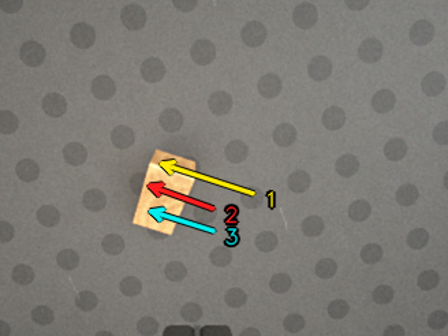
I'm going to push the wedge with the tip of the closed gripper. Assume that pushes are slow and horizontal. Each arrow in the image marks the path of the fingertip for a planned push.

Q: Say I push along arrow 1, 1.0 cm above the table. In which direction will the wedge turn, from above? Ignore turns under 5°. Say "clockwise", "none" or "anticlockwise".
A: anticlockwise

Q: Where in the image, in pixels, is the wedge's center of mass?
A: (166, 187)

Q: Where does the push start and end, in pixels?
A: From (253, 193) to (162, 163)
